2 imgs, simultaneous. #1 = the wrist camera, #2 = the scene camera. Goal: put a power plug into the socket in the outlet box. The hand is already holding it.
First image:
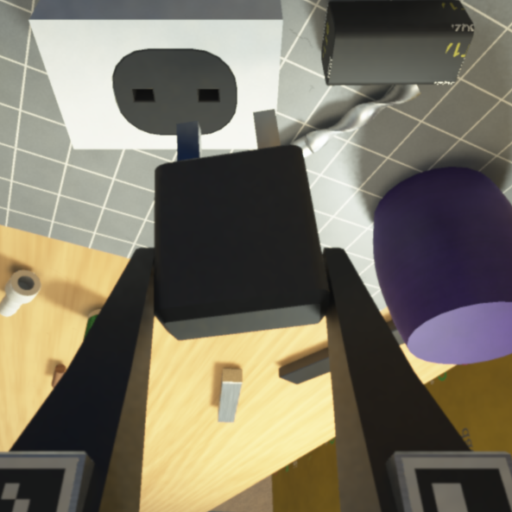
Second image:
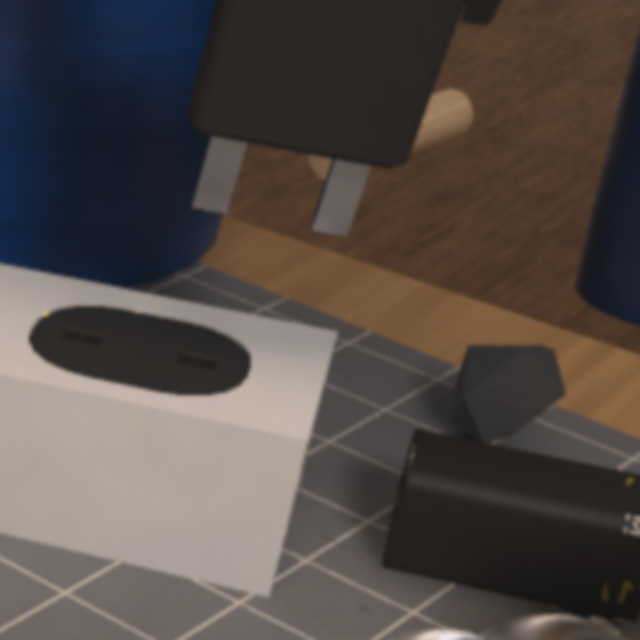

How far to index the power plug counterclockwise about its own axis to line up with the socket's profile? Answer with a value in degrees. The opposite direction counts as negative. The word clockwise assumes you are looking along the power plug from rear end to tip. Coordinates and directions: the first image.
-8
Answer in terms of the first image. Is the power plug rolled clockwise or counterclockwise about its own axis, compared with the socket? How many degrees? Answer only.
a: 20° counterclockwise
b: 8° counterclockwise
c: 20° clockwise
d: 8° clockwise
b
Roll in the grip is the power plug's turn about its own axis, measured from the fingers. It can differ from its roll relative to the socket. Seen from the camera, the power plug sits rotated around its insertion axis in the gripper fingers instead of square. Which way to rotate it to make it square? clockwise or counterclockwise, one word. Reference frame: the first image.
clockwise
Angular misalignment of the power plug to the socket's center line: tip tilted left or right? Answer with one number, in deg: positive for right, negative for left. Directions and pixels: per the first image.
-6
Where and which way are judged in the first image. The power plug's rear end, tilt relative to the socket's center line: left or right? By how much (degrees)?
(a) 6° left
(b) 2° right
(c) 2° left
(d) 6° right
d
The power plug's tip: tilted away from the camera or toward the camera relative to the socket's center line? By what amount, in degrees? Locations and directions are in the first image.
toward, 8°
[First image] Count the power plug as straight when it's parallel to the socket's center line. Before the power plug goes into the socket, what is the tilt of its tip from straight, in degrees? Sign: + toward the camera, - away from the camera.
+8°
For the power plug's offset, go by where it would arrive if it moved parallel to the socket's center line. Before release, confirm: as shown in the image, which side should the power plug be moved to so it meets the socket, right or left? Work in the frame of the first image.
Left
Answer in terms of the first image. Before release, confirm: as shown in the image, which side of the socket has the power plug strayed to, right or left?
Right
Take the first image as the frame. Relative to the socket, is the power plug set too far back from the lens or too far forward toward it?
Too far forward toward the lens, 12 mm.
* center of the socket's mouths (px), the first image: (175, 95)
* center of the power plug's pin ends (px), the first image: (226, 120)
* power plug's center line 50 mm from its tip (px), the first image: (240, 275)
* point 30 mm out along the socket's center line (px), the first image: (167, 154)
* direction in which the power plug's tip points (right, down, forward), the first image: [-0.08, -0.87, 0.48]
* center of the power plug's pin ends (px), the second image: (268, 218)
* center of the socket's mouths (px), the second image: (139, 348)
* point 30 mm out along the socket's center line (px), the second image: (167, 201)
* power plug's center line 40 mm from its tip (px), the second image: (330, 20)
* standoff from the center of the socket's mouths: 26 mm
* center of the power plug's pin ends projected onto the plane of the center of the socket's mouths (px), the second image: (240, 346)
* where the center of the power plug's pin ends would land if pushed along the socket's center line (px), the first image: (227, 68)
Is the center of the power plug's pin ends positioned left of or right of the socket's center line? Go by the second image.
right
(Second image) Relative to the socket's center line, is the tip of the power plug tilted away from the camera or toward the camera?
away
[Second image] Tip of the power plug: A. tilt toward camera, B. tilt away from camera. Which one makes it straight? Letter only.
A
